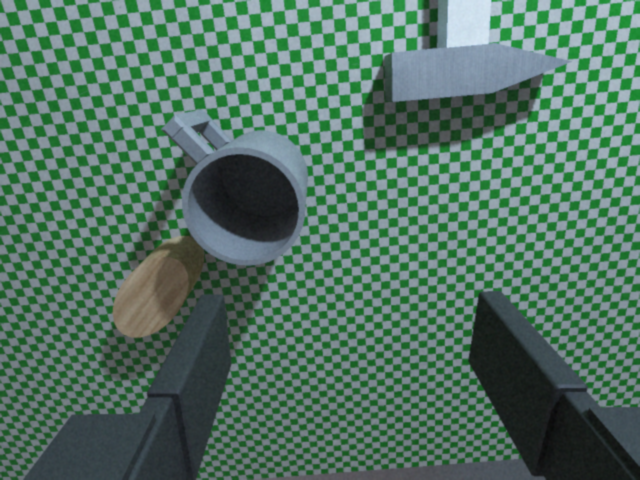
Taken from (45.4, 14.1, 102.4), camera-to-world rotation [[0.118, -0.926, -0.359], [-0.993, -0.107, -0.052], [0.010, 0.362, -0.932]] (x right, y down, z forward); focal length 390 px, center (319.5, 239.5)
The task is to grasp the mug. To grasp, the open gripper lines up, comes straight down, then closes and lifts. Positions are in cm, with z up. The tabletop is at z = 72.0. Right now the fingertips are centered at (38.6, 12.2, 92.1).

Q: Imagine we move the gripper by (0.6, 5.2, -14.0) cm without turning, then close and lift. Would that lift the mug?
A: Yes.

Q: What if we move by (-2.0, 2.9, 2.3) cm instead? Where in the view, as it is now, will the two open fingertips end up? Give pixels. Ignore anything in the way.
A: (100, 431) and (380, 427)
